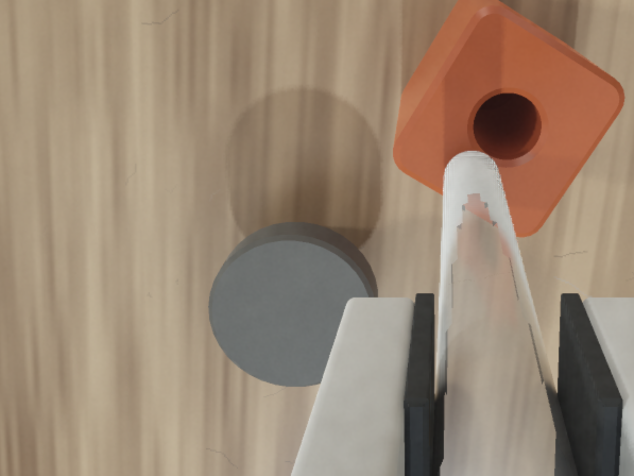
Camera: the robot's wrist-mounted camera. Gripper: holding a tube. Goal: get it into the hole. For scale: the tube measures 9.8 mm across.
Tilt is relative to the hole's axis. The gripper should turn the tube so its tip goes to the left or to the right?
So the tip goes to the left.
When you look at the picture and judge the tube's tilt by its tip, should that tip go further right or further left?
The tip should go further left.
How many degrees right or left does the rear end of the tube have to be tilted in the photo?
1.7° right.
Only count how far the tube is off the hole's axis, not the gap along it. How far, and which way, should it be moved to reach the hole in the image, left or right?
6 mm right
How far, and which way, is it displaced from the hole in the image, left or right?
6 mm left
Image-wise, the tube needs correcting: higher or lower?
Higher
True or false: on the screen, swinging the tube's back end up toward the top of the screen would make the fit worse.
True
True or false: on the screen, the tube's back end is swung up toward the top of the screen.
True
